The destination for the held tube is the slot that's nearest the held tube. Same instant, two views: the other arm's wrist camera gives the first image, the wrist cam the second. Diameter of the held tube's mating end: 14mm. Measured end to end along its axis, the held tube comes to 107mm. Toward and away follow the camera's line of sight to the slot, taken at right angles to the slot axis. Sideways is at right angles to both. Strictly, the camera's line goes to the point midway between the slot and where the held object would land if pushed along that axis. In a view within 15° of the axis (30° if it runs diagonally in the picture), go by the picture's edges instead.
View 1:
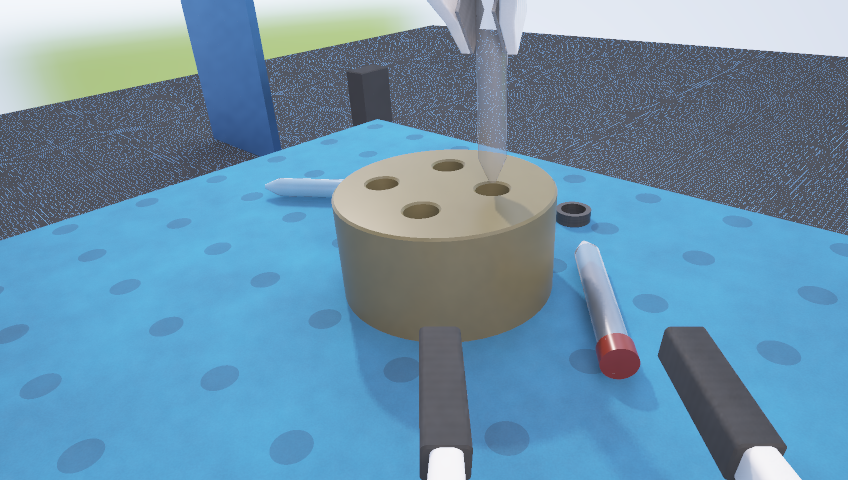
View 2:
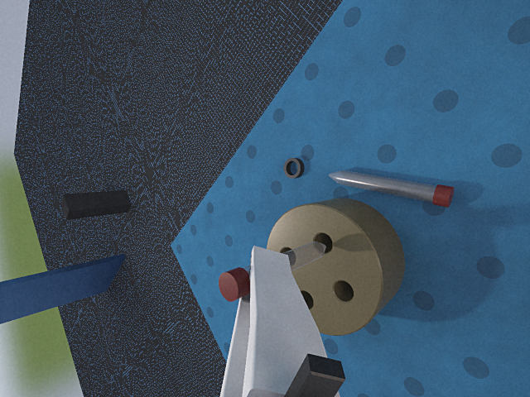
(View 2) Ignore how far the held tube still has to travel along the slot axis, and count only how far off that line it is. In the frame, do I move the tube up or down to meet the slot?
up
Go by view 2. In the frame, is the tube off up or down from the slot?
down
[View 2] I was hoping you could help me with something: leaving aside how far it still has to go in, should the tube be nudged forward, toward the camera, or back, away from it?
back
